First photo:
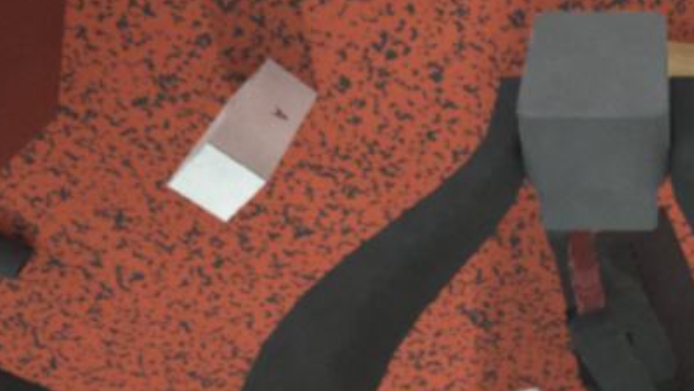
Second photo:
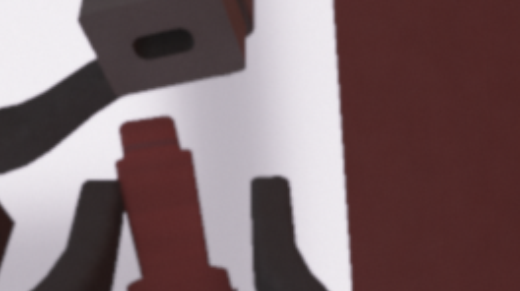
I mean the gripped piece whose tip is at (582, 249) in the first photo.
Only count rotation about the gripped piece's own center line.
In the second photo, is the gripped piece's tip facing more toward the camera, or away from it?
Away
